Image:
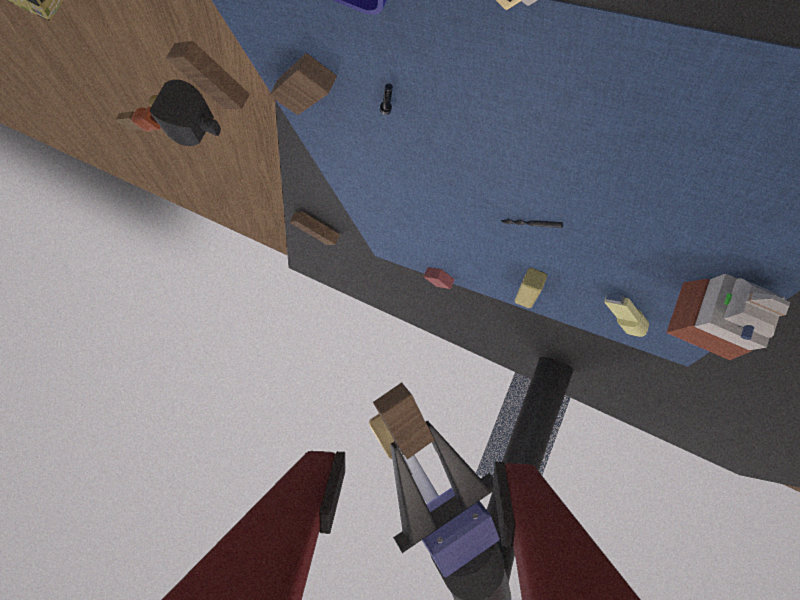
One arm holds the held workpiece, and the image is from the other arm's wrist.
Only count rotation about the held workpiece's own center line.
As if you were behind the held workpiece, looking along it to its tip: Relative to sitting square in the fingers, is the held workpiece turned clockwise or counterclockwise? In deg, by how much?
2° clockwise
